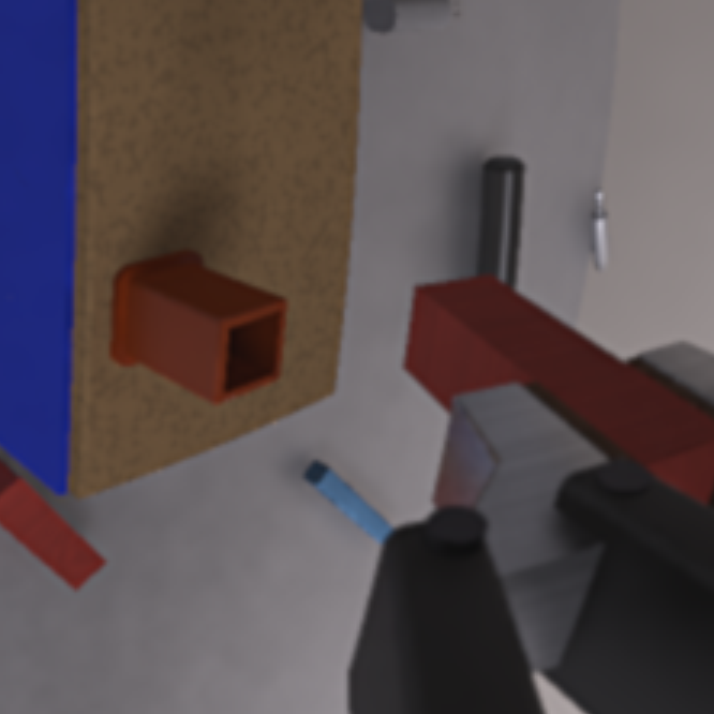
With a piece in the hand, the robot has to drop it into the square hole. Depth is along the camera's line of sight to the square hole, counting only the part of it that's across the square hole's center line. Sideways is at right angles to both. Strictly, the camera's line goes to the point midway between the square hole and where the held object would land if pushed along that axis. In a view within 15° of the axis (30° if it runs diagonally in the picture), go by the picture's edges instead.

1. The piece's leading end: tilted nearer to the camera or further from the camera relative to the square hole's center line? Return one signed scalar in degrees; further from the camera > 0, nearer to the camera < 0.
24

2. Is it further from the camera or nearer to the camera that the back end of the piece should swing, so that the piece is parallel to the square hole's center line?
Further

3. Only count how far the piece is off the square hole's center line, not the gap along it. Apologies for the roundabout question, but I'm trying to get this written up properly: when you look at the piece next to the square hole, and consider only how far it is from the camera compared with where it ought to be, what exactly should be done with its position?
Move it farther from the camera

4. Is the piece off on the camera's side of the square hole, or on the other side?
the camera's side

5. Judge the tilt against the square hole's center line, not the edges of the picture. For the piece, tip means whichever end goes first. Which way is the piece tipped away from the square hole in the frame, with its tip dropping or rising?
rising

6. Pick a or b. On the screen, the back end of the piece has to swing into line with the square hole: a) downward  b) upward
b

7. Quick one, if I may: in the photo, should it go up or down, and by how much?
Down, 14.1 mm

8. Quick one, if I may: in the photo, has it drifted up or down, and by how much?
Up, 14.1 mm
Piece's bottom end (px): (446, 320)
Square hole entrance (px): (252, 352)
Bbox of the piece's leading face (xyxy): [401, 273, 489, 366]
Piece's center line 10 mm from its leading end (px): (483, 350)
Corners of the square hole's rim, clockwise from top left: (228, 328), (281, 309), (275, 373), (223, 394)
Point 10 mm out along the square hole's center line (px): (297, 372)
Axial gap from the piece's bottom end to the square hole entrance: 35.7 mm
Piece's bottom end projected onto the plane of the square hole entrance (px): (257, 257)
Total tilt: 28 degrees
